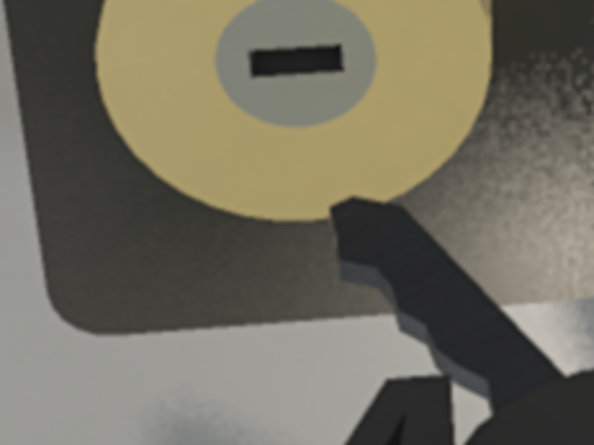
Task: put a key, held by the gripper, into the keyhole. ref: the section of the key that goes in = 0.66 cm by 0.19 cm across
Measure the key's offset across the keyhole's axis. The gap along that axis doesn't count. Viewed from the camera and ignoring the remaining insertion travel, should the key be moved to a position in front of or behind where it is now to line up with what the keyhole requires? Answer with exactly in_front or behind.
behind
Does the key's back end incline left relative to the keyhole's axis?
No
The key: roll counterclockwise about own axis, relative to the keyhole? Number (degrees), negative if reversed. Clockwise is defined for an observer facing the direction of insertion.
0
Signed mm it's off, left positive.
-4.4 mm
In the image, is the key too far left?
No
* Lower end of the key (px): (341, 210)
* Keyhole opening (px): (296, 60)
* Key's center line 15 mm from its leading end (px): (453, 331)
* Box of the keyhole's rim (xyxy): [247, 43, 344, 77]
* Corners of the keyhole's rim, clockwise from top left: (247, 49), (342, 43), (344, 71), (250, 77)
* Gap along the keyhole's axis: 20.7 mm
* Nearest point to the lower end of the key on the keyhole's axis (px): (279, 216)
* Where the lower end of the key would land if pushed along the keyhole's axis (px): (352, 56)
